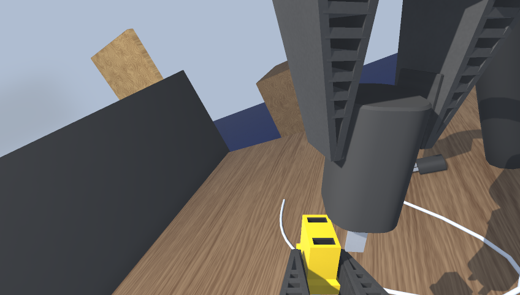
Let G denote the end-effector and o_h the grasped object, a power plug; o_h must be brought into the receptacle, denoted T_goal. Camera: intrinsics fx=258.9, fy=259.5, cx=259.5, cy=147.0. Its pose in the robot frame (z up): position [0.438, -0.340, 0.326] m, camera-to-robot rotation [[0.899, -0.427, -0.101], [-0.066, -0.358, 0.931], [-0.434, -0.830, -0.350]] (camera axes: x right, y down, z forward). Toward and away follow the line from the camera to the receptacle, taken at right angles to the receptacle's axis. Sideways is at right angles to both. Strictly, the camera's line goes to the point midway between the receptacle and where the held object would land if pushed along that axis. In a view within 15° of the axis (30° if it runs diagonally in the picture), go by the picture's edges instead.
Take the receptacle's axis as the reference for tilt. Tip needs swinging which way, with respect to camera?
Toward the camera.

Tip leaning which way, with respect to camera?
Away from the camera.

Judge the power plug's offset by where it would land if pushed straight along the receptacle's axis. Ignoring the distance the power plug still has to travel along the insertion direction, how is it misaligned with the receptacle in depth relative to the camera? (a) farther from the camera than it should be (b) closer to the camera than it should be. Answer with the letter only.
b

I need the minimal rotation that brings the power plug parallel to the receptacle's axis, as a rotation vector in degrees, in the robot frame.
[-2, 0, 1]

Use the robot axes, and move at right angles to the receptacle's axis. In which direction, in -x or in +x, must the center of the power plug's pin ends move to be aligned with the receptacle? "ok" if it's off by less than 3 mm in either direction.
-x

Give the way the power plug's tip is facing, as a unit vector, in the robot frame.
[-0.42, 0.09, -0.90]

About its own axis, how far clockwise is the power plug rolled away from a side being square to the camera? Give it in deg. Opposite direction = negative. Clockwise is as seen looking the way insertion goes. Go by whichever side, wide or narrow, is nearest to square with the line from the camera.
-21

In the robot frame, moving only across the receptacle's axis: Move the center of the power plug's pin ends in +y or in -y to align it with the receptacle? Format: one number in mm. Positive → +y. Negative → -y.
7.7

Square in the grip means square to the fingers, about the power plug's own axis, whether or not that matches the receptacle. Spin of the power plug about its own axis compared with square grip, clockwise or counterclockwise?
clockwise

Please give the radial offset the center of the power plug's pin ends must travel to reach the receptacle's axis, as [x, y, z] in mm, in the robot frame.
[-7.9, 7.7, 4.2]

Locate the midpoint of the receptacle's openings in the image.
(320, 229)

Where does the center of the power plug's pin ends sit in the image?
(349, 237)

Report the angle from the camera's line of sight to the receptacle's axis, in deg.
50

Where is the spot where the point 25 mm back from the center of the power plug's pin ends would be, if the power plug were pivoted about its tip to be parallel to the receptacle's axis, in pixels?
(359, 181)

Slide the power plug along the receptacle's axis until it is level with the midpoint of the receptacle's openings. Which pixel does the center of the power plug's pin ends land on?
(348, 242)
